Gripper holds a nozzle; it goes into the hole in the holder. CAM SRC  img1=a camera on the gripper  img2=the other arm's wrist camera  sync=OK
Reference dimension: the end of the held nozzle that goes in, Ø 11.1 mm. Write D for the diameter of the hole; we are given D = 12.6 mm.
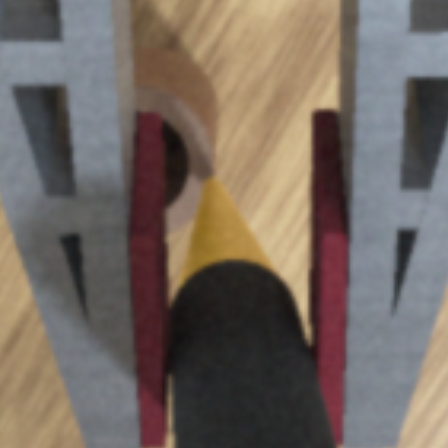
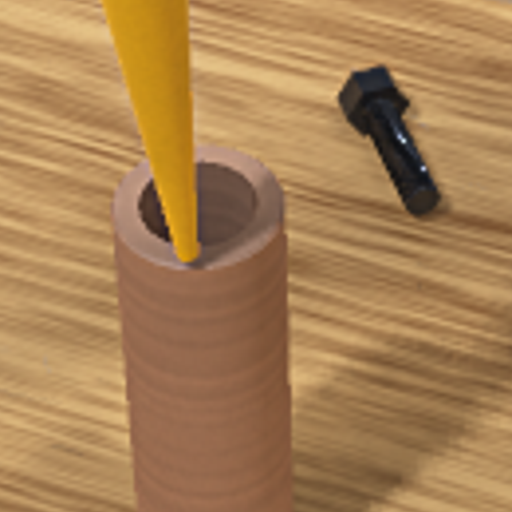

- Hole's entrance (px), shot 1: (135, 165)
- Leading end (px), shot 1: (212, 186)
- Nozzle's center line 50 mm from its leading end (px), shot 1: (231, 306)
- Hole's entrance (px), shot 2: (198, 203)
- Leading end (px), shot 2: (187, 253)
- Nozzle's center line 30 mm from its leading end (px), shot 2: (152, 45)
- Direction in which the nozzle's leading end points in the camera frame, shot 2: [0.11, 0.59, 0.80]
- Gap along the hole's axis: 0.0021 m
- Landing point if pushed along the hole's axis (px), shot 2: (188, 267)
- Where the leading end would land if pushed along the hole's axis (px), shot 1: (212, 183)

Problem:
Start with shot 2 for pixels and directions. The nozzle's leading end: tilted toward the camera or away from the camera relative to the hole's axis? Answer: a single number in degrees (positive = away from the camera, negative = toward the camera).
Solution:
3

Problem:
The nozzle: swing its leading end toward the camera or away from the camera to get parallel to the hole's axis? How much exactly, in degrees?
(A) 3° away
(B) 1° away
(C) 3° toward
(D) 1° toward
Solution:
C

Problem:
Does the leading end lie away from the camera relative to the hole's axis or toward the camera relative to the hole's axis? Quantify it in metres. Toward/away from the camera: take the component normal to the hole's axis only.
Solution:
Toward, 0.0092 m

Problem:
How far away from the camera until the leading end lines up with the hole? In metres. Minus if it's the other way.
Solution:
0.0092

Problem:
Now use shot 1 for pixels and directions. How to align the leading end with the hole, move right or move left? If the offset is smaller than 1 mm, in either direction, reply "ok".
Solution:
Left

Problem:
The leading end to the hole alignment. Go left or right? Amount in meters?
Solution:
Left, 0.0090 m
